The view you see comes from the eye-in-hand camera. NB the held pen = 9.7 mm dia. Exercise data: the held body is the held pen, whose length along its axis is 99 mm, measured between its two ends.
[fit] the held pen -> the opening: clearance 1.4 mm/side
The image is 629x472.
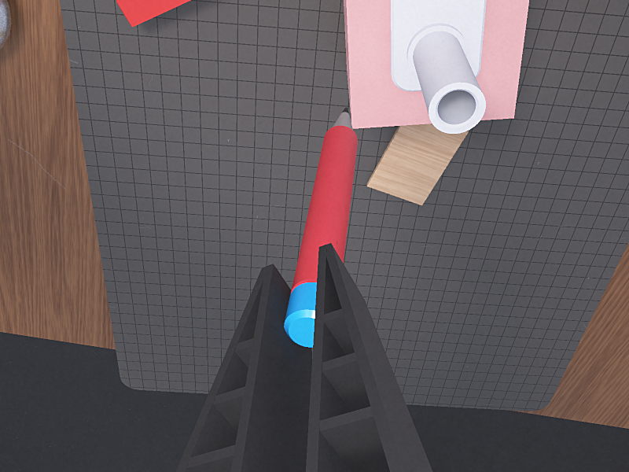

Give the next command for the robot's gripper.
Swing the held pen's rear end 5 degrees right and 4 degrees away from the camera, pivoting on its leading end. Shift the held pen 34 mm right and 15 mm away from the camera. Then guide it straight in.
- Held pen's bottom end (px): (346, 108)
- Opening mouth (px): (457, 108)
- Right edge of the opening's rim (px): (476, 103)
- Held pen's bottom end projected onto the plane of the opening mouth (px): (345, 94)
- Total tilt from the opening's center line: 7 degrees
